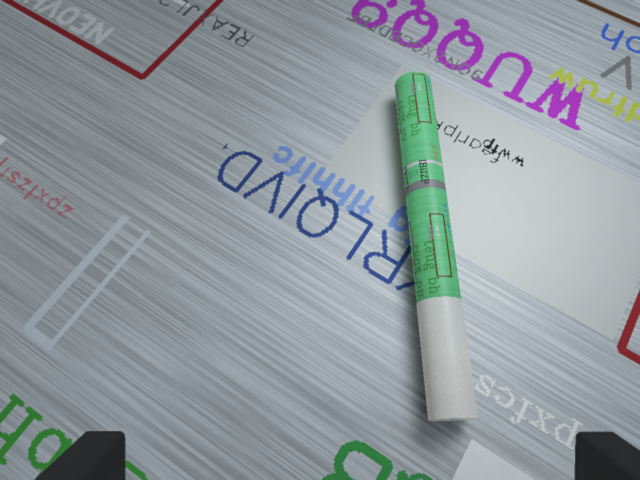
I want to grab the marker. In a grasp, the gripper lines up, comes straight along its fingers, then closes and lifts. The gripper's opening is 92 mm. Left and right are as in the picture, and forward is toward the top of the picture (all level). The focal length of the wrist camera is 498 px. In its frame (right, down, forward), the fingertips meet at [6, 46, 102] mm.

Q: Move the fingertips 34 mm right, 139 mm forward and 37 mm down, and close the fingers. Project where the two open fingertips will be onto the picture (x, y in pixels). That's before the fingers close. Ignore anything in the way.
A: [304, 64] and [543, 67]

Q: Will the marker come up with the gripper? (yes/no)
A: no

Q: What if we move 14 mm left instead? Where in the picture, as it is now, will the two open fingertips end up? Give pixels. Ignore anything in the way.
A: [59, 465] and [508, 465]

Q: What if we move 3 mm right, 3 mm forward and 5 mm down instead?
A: [151, 449] and [574, 449]

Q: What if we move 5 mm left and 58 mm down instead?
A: [172, 460] and [467, 460]

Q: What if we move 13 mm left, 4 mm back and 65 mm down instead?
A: [152, 474] and [439, 474]

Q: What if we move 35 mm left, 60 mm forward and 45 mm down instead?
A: [95, 264] and [371, 265]
